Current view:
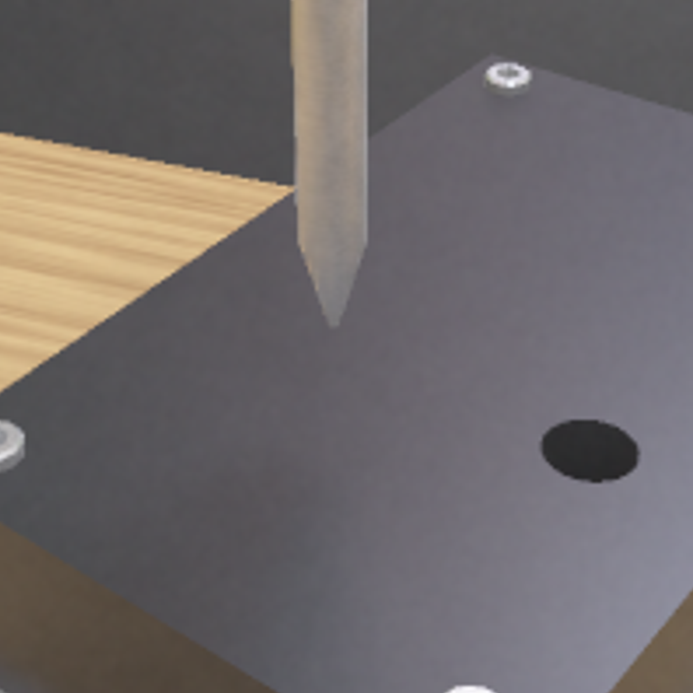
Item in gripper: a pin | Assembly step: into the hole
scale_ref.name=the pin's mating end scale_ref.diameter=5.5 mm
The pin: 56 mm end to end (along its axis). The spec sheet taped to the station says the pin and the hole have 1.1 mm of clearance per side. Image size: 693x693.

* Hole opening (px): (589, 450)
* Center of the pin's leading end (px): (333, 324)
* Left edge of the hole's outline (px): (540, 446)
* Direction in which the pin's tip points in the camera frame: [0.05, 0.87, 0.50]
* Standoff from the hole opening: 0.92 cm
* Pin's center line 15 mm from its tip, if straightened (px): (332, 163)
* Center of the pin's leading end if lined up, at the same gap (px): (598, 357)
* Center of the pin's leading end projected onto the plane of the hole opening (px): (334, 415)
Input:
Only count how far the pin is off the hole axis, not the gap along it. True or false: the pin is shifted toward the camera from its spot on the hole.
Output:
False
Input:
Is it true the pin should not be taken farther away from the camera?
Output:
Yes
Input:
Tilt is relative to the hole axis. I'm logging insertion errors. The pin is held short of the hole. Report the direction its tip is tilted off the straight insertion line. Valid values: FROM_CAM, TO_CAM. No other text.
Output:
TO_CAM
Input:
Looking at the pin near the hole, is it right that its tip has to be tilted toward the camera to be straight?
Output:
No
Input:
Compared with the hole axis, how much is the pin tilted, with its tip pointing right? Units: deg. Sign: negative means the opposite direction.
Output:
0
